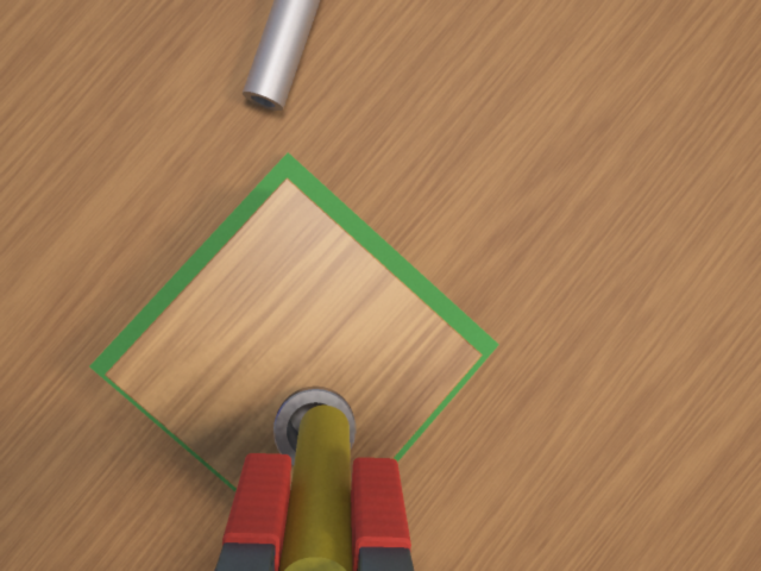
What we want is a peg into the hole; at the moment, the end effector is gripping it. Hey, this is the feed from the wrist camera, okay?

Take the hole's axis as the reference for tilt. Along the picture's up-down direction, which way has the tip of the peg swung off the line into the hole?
Upward

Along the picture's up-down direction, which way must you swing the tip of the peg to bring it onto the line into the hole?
Downward

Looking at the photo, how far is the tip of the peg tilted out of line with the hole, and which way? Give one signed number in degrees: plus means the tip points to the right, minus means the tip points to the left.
3°

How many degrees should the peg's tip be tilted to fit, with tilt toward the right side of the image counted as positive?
-3°

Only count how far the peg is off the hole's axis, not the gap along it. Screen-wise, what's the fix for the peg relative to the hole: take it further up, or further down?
Take it further down on the screen.

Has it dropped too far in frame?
No
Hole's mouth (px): (315, 430)
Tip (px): (324, 428)
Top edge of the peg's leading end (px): (324, 405)
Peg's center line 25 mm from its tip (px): (321, 482)
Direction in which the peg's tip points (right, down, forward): [-0.05, -0.25, 0.97]

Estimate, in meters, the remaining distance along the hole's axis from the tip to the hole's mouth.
Hard to tell when looking along the axis: probably 0.0000 to 0.0160 m. A side view would help.
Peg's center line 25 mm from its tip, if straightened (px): (326, 452)
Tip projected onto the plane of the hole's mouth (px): (324, 423)
